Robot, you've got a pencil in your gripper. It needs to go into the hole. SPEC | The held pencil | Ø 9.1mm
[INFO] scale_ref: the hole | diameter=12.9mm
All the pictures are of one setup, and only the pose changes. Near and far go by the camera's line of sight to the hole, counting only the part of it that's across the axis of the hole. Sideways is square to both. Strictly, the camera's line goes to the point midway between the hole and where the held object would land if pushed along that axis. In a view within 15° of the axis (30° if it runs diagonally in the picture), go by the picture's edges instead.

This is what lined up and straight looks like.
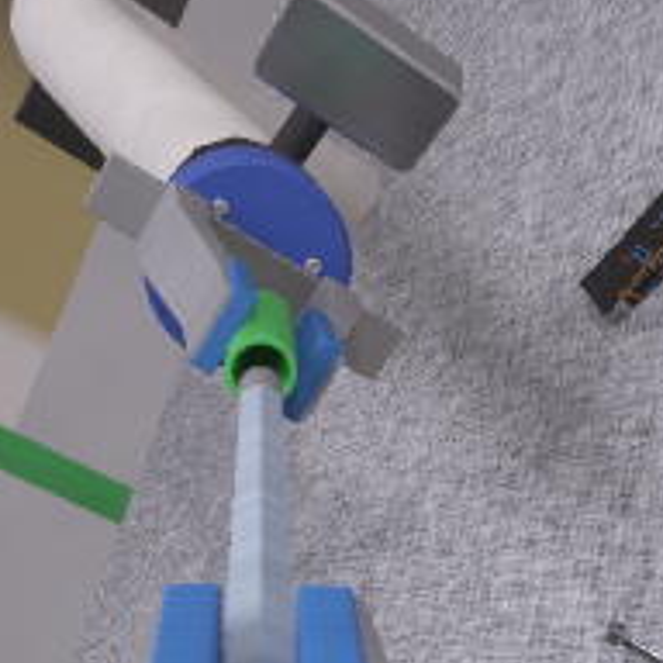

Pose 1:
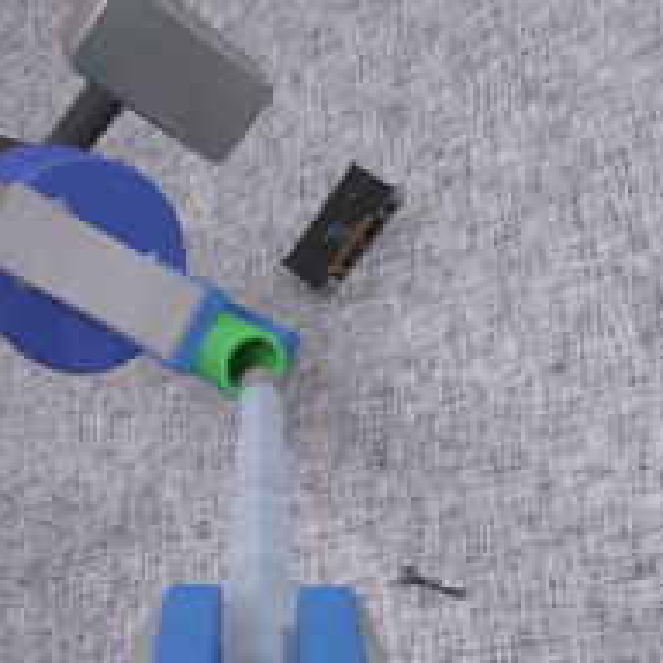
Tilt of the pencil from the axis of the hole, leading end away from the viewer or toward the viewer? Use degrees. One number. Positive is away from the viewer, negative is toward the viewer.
22
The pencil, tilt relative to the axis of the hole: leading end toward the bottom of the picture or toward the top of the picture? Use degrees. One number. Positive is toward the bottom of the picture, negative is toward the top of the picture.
-13
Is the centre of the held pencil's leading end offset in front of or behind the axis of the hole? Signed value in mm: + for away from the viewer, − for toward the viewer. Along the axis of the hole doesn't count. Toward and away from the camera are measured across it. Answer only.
-3.2
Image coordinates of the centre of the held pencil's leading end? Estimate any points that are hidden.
(260, 387)
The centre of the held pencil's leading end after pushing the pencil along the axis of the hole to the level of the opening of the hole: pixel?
(235, 372)
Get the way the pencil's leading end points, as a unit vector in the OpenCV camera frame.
[-0.01, -0.39, 0.92]

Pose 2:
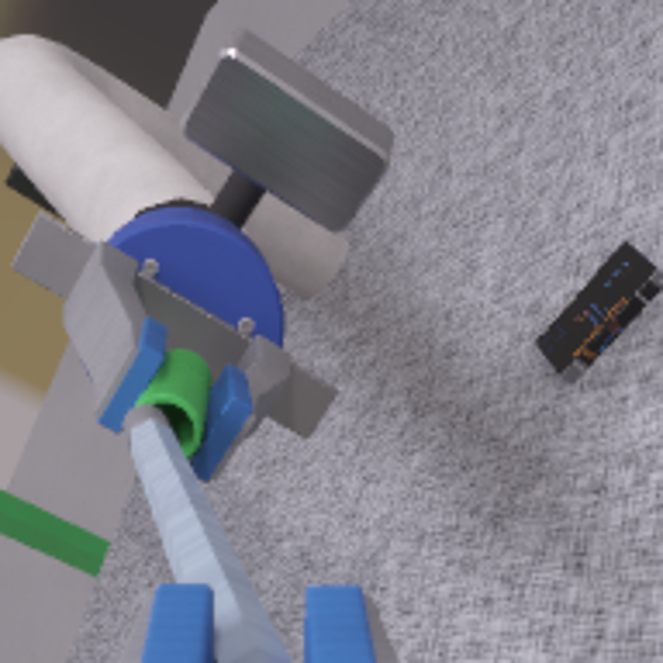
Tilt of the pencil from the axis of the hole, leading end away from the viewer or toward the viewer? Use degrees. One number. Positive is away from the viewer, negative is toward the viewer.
5
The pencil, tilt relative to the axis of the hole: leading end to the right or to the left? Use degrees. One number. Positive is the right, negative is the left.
-11
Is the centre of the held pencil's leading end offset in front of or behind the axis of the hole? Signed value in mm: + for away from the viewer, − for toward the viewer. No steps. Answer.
-1.6
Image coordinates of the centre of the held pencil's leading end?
(144, 424)
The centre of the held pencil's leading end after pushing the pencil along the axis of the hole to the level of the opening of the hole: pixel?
(147, 417)
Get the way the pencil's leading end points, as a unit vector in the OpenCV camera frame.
[-0.21, -0.32, 0.92]
